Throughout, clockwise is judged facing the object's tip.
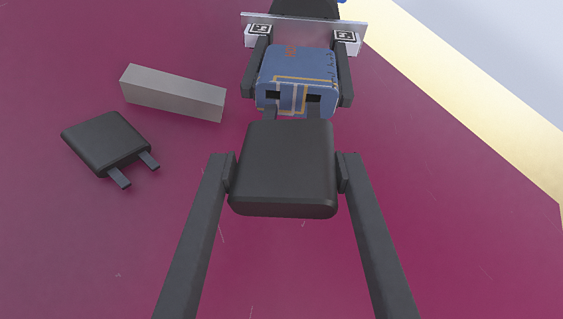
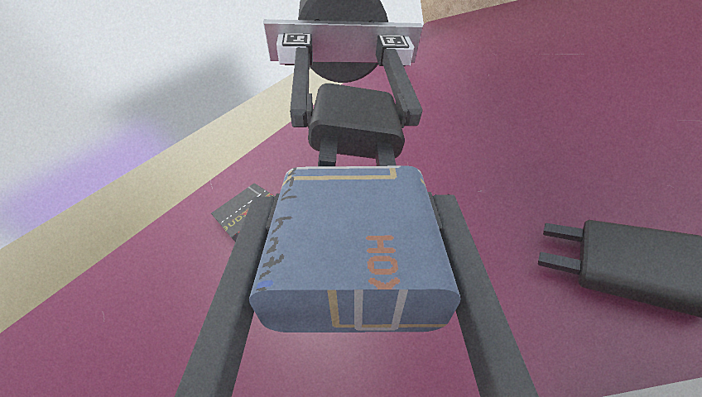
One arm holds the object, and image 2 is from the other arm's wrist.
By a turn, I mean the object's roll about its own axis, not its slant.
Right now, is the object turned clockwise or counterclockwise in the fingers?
clockwise
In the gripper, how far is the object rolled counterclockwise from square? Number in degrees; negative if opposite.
-7
